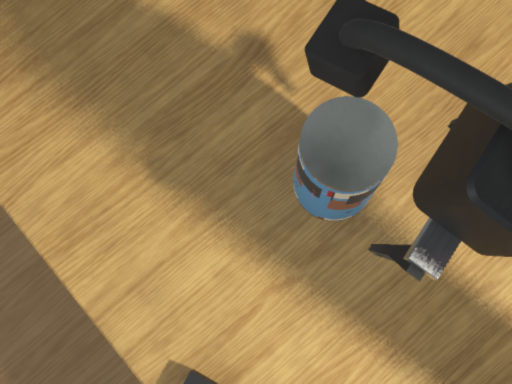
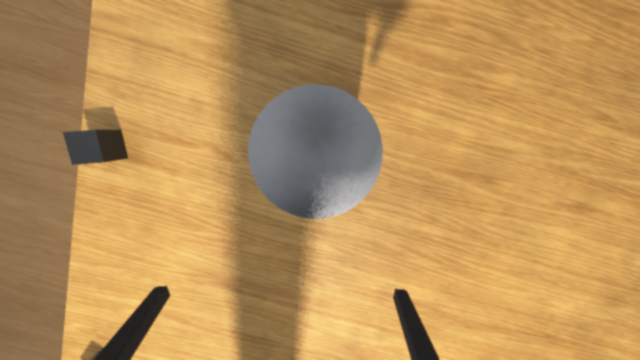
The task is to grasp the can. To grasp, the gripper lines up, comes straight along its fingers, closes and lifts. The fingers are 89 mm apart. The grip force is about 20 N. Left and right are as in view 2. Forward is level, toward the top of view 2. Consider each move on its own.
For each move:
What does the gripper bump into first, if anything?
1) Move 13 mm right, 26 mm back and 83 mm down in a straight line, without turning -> Nothing
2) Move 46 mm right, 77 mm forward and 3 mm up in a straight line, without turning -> Nothing
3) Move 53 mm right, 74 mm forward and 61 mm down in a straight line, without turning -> The can
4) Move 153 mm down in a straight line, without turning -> The can
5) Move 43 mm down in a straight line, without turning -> Nothing
